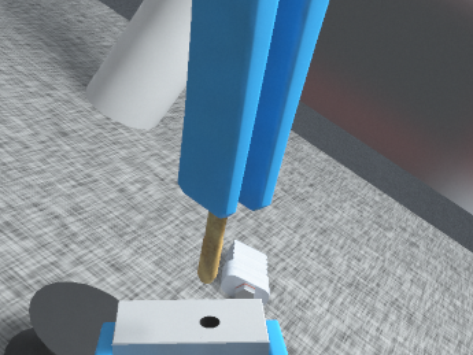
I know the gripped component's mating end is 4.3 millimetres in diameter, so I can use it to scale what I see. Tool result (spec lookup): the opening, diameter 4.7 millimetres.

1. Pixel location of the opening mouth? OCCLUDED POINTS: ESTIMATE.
(209, 322)
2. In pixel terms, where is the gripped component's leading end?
(205, 280)
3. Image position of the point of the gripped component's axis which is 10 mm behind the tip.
(213, 240)
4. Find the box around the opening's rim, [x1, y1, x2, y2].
[199, 316, 220, 328]
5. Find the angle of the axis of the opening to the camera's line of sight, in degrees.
54
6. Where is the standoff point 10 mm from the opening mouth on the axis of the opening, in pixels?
(209, 284)
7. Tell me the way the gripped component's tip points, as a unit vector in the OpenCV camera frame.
[-0.14, 0.88, 0.45]
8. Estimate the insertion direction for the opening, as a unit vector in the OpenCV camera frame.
[0.02, 0.89, 0.45]
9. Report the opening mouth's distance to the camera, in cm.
15.6 cm
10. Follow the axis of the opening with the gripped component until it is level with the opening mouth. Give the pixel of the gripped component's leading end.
(205, 323)
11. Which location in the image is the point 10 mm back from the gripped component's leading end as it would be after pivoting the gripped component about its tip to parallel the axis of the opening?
(205, 240)
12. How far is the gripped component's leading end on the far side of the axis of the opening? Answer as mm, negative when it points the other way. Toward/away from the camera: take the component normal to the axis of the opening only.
-0.6
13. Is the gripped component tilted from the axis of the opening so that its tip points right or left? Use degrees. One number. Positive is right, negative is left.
-9
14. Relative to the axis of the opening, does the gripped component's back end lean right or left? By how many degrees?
9 degrees right
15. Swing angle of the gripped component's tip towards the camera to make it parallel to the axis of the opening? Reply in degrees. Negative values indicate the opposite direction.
0
